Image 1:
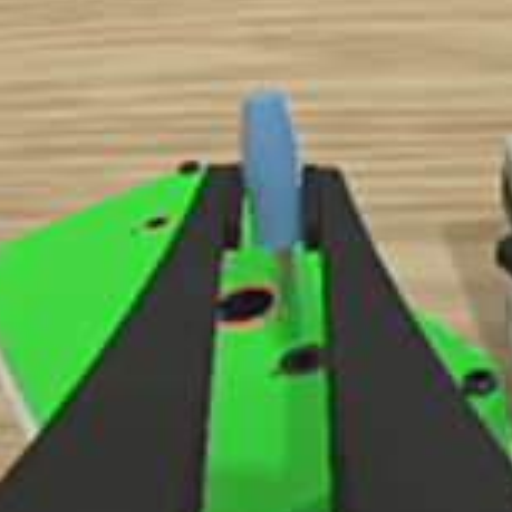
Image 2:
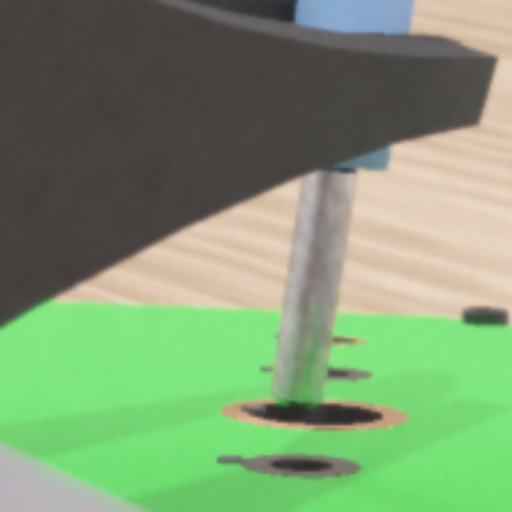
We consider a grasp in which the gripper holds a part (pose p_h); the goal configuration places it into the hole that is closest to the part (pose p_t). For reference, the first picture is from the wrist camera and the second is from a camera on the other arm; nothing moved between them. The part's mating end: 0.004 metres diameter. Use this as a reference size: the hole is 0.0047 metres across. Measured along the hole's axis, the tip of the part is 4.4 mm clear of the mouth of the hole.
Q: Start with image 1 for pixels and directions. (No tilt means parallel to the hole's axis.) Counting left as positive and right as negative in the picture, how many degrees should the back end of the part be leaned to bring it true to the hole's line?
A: 7.0°
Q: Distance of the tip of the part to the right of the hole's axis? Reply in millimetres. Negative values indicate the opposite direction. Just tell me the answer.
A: -1
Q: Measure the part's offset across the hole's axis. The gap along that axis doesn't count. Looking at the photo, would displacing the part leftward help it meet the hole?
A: No
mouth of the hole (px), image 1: [304, 359]
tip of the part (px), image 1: [291, 337]
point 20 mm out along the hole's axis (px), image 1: [275, 254]
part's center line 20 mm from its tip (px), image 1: [277, 225]
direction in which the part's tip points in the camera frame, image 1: [0.11, 0.90, 0.41]
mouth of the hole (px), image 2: [301, 465]
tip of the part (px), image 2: [295, 403]
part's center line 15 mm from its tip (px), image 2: [325, 201]
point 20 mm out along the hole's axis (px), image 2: [311, 191]
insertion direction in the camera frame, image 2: [-0.03, 0.98, 0.17]
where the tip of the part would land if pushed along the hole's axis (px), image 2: [293, 463]
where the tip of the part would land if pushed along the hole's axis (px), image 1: [298, 359]
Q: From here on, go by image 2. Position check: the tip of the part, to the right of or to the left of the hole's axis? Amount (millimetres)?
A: 1 mm left
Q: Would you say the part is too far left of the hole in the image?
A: Yes
